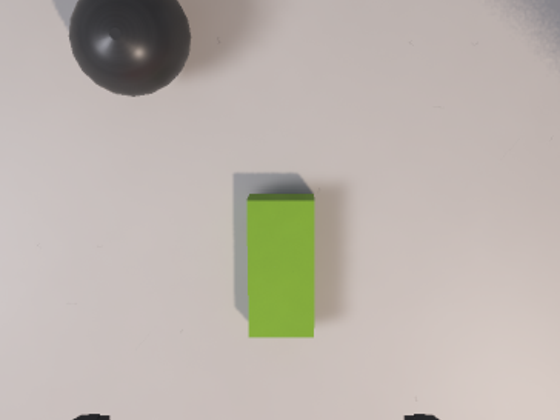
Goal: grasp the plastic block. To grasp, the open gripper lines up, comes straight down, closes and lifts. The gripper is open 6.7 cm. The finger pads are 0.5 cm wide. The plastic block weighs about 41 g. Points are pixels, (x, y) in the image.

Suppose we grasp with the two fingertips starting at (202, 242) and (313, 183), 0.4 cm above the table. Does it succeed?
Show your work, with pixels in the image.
Way in: clear.
The fingers overlap it by 1.4 cm from their tips.
They only catch its edge, so the first finger pushes it aside.
Answer: No.
